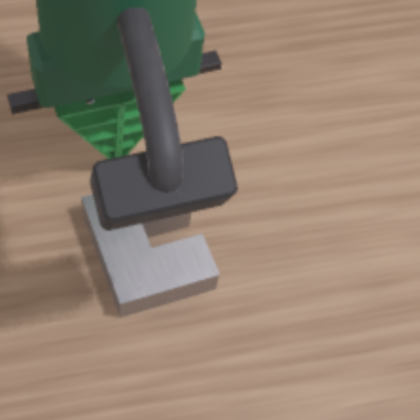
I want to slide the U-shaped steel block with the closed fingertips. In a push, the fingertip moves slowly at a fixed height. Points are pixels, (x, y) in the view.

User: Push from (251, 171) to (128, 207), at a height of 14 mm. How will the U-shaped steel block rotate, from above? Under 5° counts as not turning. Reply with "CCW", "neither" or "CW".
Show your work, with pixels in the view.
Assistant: In the view, it goes mostly left.
The center of mass is at (145, 244). Projected to the push's height, it's at (145, 239).
The push's line passes above the center of mass.
Pushing left, above the center of mass, turns it counterclockwise.
Answer: CCW
